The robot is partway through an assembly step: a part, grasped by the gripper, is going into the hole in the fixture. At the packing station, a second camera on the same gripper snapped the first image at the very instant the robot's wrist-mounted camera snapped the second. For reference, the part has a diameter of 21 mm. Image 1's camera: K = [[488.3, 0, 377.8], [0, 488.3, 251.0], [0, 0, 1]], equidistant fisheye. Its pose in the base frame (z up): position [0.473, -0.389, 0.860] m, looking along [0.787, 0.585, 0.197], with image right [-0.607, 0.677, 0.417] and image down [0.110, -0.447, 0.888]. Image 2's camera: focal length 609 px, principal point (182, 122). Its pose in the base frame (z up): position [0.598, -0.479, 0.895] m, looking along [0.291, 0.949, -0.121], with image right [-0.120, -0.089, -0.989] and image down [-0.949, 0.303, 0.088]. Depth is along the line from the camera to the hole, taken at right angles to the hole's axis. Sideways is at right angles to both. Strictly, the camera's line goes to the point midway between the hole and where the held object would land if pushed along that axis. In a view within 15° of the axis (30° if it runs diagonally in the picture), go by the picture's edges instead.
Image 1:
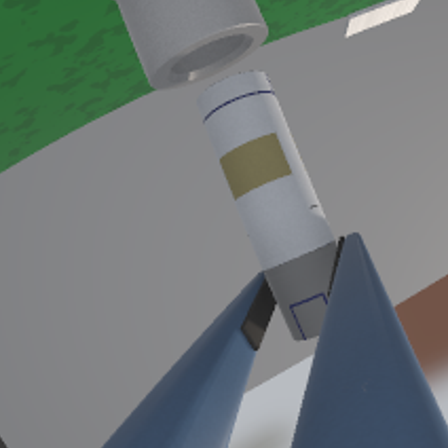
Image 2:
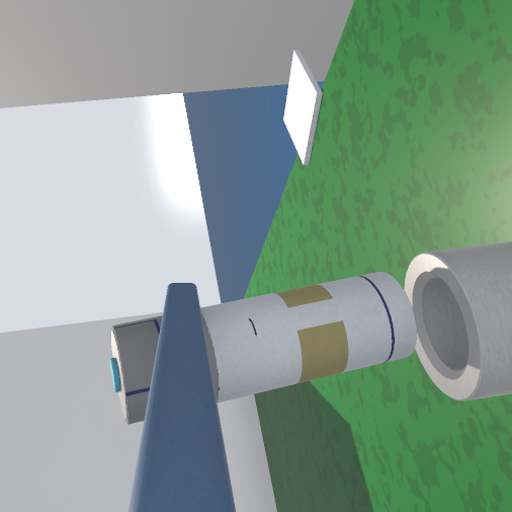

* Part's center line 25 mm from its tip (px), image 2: (301, 333)
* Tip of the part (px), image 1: (231, 88)
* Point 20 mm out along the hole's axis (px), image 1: (239, 123)
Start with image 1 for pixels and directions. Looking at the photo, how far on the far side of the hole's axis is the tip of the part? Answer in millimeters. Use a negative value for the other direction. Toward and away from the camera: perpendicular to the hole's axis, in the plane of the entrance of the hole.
5.2
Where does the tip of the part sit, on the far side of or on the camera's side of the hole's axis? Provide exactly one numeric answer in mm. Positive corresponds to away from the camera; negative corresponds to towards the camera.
5.2
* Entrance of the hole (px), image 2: (438, 324)
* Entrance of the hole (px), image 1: (210, 58)
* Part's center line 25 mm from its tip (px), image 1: (263, 170)
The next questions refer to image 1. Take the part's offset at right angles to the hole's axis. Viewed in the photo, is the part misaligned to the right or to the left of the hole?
Right
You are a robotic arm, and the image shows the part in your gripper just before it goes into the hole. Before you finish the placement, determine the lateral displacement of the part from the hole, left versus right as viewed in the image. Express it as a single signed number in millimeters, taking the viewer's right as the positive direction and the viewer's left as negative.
+2.0 mm
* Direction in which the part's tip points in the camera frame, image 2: [0.96, -0.12, 0.24]
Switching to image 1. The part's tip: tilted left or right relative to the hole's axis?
Right
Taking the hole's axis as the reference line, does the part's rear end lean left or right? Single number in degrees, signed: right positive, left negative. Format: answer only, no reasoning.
-3
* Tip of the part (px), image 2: (392, 313)
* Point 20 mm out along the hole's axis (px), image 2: (360, 334)
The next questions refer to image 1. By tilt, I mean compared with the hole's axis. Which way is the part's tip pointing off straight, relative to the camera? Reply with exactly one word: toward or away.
away
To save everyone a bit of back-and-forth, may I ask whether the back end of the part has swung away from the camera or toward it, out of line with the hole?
Toward
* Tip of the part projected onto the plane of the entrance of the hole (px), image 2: (426, 308)
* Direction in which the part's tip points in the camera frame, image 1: [-0.38, -0.92, -0.08]
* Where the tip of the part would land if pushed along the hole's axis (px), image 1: (218, 60)
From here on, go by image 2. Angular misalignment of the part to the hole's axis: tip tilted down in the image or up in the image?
Up
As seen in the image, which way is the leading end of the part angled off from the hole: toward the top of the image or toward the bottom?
top
